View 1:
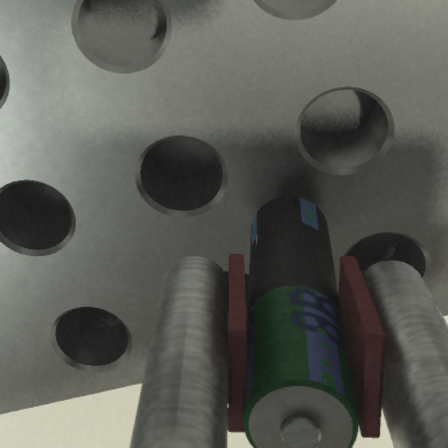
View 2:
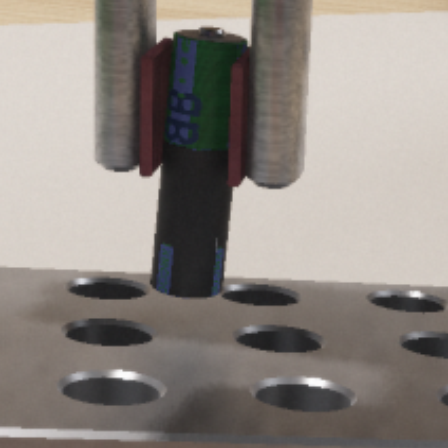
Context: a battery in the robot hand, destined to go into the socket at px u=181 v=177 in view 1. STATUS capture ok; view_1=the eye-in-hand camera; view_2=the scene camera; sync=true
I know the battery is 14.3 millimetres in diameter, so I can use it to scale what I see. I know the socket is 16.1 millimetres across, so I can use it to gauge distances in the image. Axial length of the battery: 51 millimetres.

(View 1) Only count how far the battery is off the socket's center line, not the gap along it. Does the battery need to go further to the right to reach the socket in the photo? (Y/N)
N
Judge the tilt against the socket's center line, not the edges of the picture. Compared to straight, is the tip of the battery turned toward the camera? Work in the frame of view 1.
No
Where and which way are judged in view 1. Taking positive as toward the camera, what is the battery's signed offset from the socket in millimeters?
-8 mm
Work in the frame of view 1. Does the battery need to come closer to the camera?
Yes.
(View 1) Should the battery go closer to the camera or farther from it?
Closer
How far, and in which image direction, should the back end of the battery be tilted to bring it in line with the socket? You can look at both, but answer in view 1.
3° to the right
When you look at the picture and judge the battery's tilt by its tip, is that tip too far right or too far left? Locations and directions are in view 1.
The tip is too far right.
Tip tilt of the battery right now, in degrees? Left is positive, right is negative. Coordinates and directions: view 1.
-3°
